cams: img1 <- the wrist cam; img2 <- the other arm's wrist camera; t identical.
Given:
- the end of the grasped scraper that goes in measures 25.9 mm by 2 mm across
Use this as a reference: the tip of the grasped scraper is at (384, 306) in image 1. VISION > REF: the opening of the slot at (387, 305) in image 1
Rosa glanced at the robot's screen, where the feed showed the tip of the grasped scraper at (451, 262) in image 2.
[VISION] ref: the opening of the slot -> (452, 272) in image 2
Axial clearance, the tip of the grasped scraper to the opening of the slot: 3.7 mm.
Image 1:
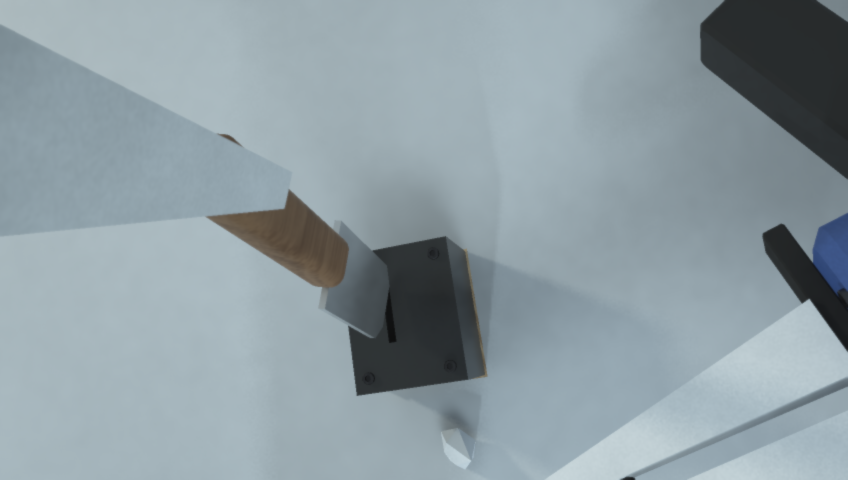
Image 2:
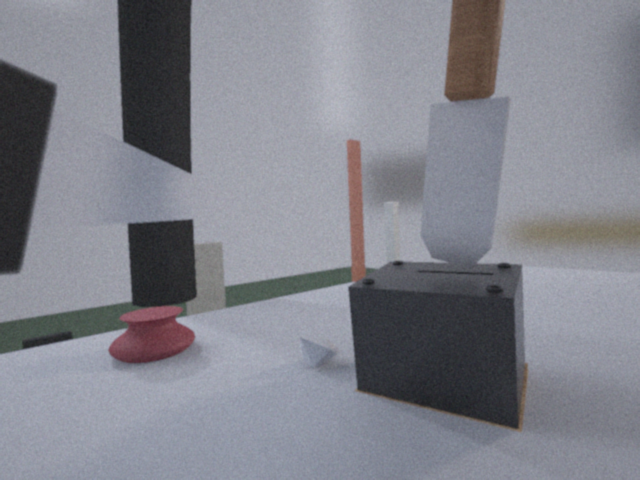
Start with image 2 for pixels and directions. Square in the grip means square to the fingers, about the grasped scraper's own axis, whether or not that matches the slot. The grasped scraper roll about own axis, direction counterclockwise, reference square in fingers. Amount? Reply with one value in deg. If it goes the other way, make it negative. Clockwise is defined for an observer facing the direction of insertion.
9
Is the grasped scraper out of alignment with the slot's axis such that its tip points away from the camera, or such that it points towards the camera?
away
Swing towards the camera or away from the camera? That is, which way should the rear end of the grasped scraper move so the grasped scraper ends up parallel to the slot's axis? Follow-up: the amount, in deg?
away, 4°
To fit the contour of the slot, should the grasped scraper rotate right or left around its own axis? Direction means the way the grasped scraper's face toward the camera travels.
right
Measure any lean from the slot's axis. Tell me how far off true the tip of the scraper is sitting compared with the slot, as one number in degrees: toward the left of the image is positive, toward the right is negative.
8°
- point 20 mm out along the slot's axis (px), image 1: (370, 302)
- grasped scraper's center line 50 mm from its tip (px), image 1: (336, 269)
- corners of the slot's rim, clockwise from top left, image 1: (379, 270), (386, 269), (396, 341), (389, 343)
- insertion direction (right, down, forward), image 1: [0.24, 0.16, 0.96]
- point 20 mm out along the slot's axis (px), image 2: (450, 218)
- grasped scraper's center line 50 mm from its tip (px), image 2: (466, 118)
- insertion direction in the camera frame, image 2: [0.10, 0.99, 0.12]
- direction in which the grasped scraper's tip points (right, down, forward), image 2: [-0.01, 0.97, 0.23]
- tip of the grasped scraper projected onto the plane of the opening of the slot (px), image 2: (452, 272)
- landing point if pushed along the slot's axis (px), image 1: (387, 306)
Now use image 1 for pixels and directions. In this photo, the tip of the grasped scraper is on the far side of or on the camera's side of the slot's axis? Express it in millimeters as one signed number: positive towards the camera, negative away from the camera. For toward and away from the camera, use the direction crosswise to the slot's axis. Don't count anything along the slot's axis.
0.1
